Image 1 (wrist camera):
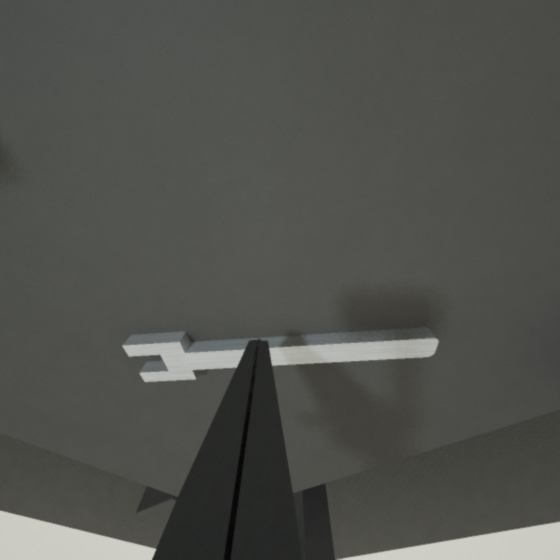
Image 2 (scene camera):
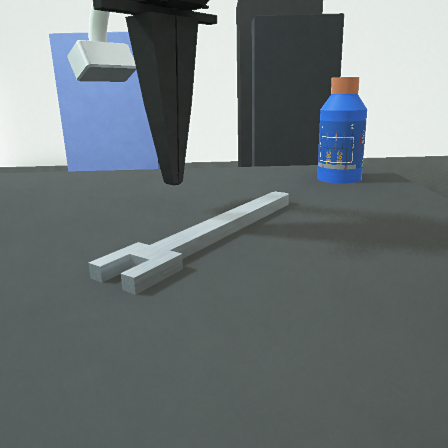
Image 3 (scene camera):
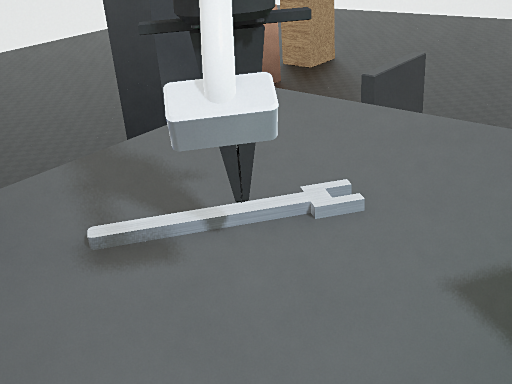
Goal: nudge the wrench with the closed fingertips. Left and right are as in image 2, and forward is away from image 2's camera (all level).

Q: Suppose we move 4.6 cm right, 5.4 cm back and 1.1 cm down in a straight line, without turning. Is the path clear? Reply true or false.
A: true
